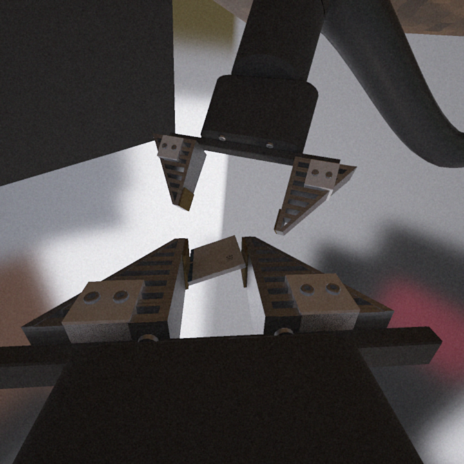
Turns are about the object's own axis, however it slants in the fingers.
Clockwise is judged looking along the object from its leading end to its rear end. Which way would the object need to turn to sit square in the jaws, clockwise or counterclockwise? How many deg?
counterclockwise, 17 degrees
